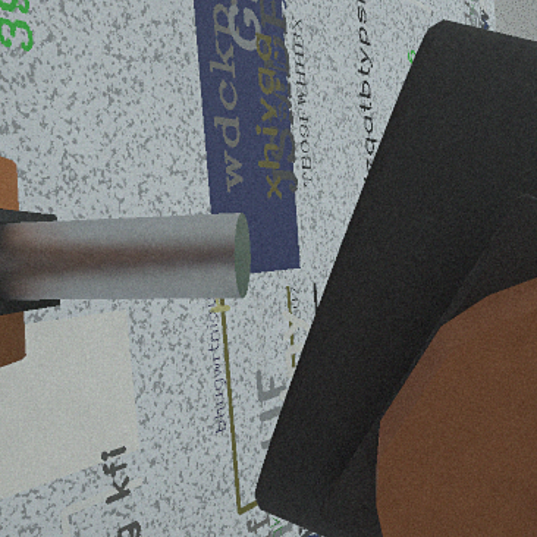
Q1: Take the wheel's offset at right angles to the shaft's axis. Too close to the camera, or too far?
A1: Too far.

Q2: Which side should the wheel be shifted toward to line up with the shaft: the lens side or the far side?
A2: the lens side

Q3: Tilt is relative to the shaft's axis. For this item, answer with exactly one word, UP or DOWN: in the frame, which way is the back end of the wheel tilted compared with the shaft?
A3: DOWN

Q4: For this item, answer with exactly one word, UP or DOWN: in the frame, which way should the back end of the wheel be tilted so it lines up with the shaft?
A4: UP

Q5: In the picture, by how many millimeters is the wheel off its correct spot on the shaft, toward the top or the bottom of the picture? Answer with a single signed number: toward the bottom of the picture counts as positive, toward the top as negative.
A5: +1.9 mm
